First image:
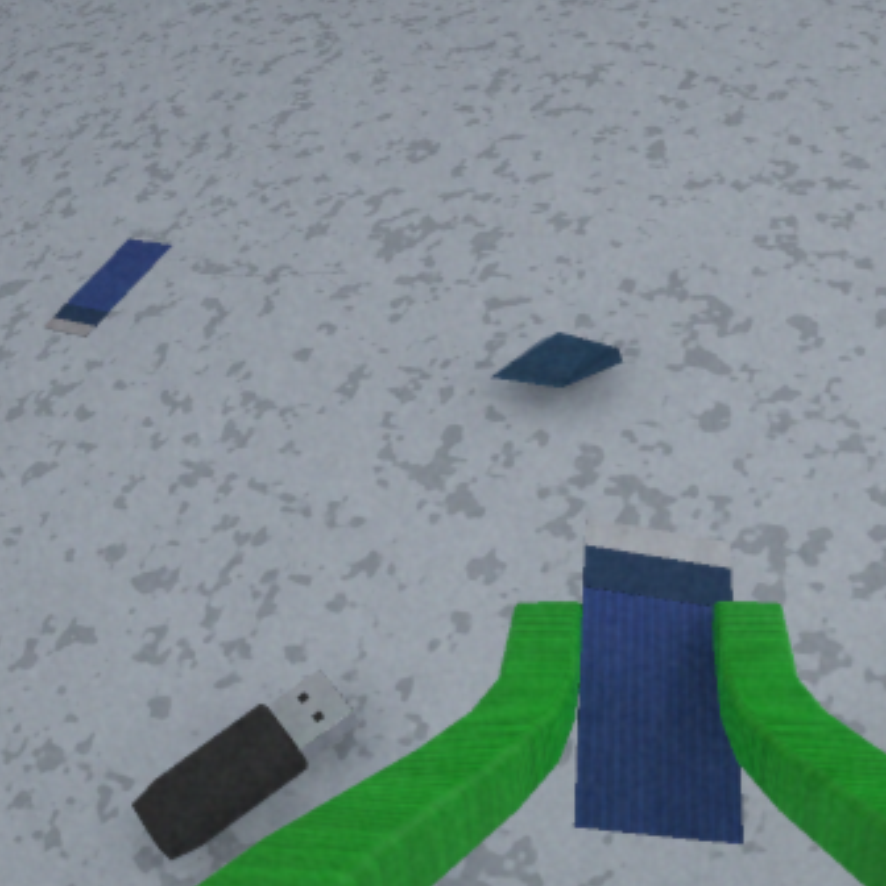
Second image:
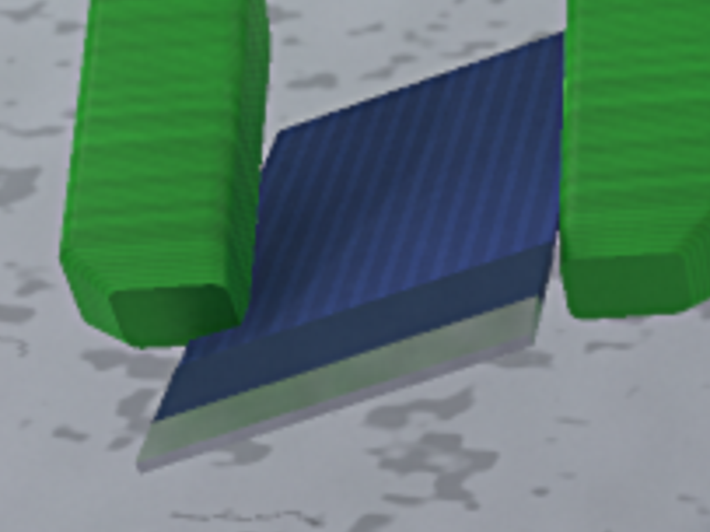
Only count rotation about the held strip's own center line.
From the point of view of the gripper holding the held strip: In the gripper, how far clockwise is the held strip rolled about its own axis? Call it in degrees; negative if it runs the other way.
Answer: 15
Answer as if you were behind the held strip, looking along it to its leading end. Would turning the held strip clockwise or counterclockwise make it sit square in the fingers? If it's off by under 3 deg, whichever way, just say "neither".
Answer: counterclockwise
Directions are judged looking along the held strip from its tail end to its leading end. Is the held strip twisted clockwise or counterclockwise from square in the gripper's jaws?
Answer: clockwise
